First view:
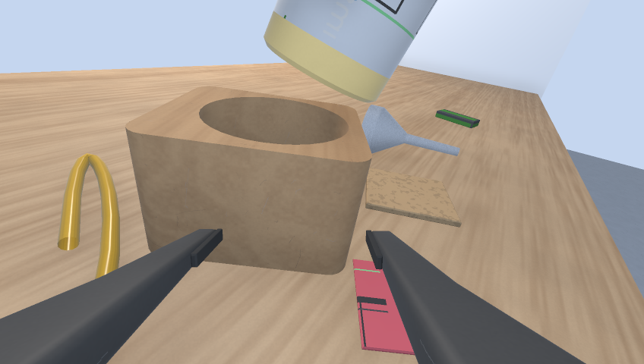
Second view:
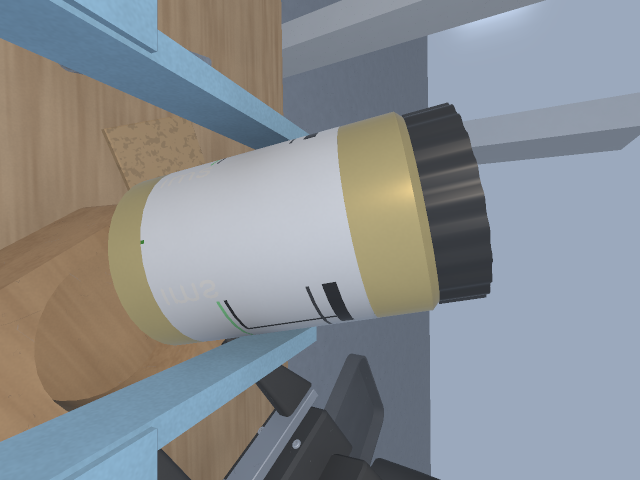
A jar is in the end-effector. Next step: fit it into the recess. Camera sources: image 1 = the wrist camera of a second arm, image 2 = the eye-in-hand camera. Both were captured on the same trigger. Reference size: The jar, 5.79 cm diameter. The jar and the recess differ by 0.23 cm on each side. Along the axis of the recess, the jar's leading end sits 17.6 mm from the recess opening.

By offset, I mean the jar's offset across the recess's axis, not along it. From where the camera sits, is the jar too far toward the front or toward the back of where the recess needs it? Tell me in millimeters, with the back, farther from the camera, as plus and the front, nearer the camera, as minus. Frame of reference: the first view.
+19 mm
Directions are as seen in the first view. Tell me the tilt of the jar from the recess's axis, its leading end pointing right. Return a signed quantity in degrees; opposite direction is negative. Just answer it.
-20
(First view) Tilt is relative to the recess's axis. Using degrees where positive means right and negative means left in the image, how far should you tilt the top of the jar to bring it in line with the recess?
-20°
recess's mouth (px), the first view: [277, 116]
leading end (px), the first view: [320, 72]
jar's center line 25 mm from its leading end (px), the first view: [347, 17]
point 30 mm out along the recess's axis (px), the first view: [282, 39]
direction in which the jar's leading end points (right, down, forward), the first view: [-0.46, 0.78, 0.42]
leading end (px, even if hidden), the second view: [173, 261]
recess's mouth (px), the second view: [136, 327]
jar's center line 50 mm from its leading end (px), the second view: [305, 233]
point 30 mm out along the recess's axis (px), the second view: [190, 339]
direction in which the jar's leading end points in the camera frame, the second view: [-0.95, 0.19, 0.24]
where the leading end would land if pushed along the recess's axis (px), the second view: [143, 259]
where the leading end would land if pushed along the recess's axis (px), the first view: [315, 109]
